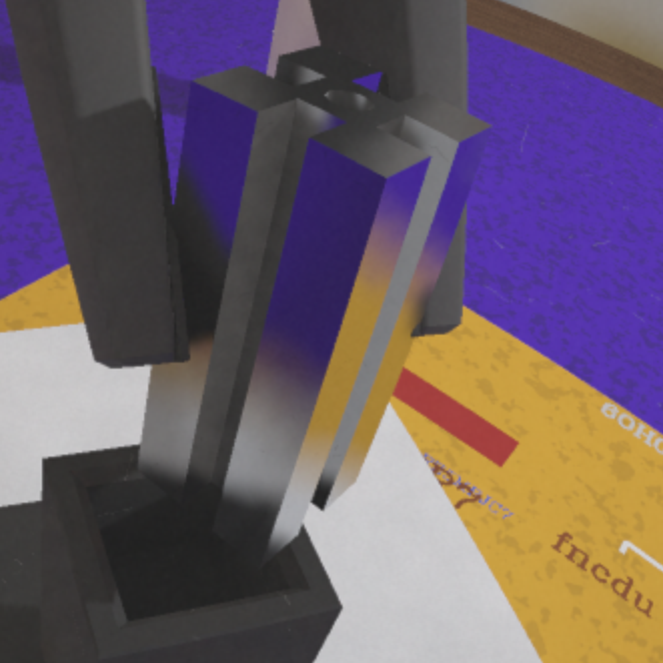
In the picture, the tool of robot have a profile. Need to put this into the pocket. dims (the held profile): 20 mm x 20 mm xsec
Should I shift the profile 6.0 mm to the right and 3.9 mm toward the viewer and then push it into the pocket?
No. That move goes the wrong way. Roll the profile 30° clockwise, as seen from its rear end. Shift the profile 6.0 mm to the left and 3.9 mm toward the viewer. Then push it straight in.
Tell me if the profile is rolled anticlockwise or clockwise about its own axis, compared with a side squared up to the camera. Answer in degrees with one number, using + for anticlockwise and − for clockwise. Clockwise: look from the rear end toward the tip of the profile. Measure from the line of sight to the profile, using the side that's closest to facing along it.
-28
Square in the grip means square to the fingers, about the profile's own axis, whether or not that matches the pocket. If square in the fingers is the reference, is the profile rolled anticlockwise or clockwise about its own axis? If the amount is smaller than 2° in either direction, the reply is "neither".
anticlockwise
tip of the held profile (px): (249, 475)
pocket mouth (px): (187, 528)
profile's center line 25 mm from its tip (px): (292, 321)
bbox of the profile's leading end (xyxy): [136, 397, 355, 568]
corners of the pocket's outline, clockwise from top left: (86, 478), (236, 455), (293, 581), (128, 614)
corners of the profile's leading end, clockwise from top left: (136, 469), (240, 397), (355, 481), (259, 568)
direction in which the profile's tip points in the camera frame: [-0.10, 0.67, 0.74]
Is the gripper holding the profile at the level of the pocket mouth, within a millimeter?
no
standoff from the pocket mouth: 8.6 mm
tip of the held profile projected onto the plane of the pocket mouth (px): (237, 517)
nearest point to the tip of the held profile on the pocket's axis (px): (196, 486)
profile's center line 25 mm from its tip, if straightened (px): (292, 321)
